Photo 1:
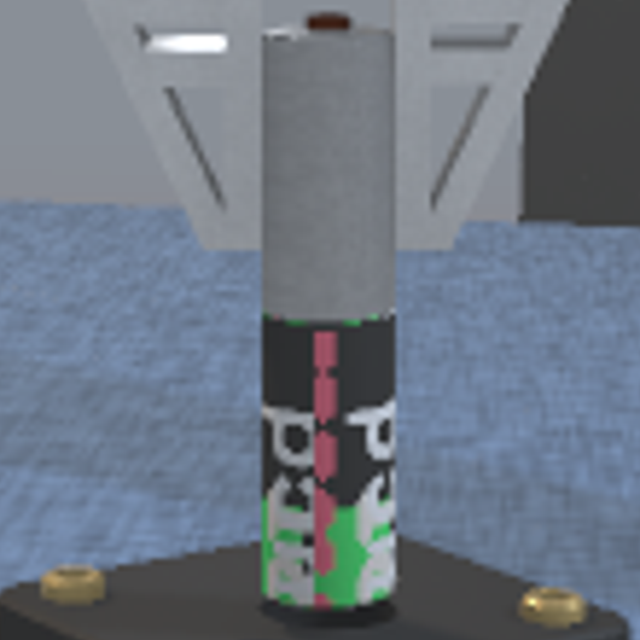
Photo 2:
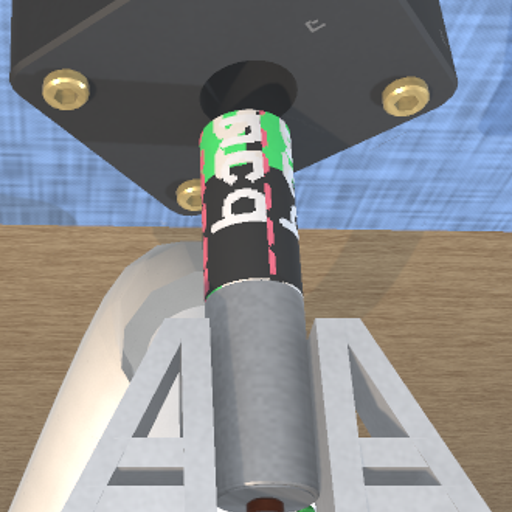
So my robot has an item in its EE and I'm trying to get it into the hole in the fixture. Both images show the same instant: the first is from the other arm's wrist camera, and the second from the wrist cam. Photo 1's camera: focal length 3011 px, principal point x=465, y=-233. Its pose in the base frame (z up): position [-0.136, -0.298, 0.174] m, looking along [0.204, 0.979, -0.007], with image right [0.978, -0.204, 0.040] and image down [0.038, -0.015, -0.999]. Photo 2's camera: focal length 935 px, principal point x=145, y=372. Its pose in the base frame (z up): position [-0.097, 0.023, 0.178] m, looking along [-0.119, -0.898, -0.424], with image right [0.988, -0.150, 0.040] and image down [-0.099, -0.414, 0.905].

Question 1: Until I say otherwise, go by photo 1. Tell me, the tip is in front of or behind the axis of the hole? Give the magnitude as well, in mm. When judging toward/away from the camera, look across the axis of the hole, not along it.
in front, 4.1 mm
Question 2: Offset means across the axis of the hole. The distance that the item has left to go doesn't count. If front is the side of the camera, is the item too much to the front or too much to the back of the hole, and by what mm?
Too much to the front, 4.1 mm.
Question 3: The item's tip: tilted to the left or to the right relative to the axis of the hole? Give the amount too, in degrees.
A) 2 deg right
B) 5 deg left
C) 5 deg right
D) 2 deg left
A
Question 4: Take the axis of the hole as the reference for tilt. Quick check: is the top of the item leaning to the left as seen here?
Yes.
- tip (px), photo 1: x=327, y=591
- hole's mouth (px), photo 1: x=329, y=608
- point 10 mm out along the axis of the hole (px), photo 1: x=334, y=483
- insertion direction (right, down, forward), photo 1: [-0.04, 1.00, 0.01]
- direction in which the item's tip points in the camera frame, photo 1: [0.00, 1.00, 0.01]
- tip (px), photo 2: x=244, y=137
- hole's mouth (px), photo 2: x=248, y=95
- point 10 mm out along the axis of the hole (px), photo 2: x=256, y=167
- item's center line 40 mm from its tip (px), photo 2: x=262, y=462
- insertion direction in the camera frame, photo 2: [-0.04, -0.90, 0.42]
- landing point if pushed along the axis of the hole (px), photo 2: x=242, y=119
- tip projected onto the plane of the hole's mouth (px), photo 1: x=326, y=623
